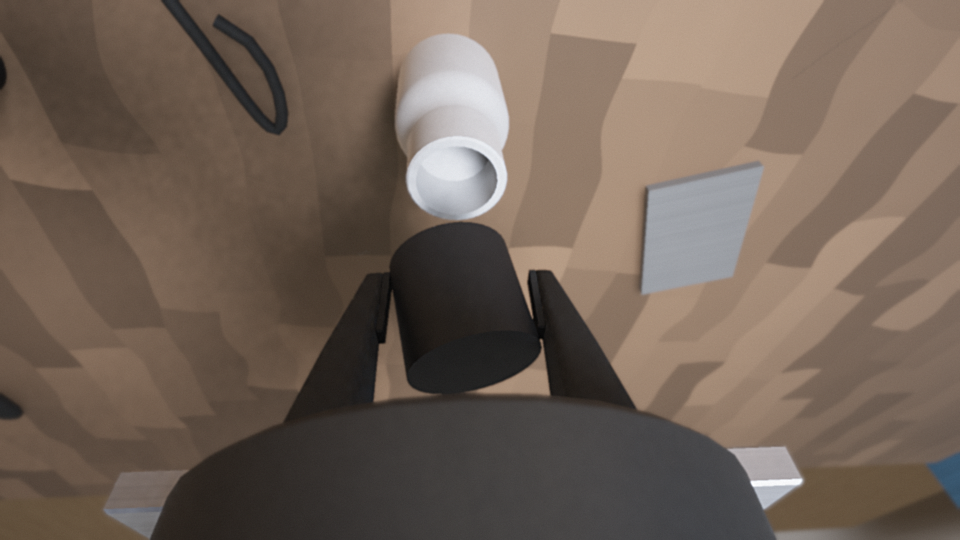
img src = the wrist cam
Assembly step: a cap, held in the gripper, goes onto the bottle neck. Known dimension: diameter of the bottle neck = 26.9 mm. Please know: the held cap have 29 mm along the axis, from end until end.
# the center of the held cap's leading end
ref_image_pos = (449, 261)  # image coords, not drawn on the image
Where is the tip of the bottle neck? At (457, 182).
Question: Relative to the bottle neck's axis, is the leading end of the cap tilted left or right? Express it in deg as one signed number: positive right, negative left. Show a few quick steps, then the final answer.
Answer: Leading end at (449, 261)
20 mm back along its center line: (466, 329)
If it were straight, that would be at (452, 324)
The difference has a component of 13.7 px right
At about 4.38 px/mm, that's 13.7 / 4.38 = 3.1 mm
Its back end leans asin(3.1 / 20) = 9° that way, so its leading end points left
=> -9
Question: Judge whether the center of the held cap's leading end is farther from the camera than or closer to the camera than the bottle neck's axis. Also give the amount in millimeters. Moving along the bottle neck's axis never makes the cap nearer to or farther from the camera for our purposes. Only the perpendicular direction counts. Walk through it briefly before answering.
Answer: Leading end at (449, 261), bottle neck at (457, 182)
Gap along the axis ≈ 19.1 mm
Pushed straight on, it lands at (446, 214)
Its miss has a component of 30.7 px farther from the camera
Scale that way ≈ 2.91 px/mm
Offset = 30.7 / 2.91 = 10.5 mm
=> Farther, 10.5 mm
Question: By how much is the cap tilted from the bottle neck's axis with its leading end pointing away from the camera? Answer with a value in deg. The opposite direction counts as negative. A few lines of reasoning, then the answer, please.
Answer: If it were straight, the cap would be seen about 45° from end-on
It's seen about 54° from end-on
Its back end leans 54 - 45 = 9° farther from the camera, so its leading end points closer to the camera
=> -9
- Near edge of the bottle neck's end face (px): (454, 139)
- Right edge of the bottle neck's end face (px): (504, 179)
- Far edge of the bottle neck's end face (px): (459, 219)
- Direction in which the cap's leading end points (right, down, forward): [-0.24, -0.80, 0.56]
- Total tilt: 12°
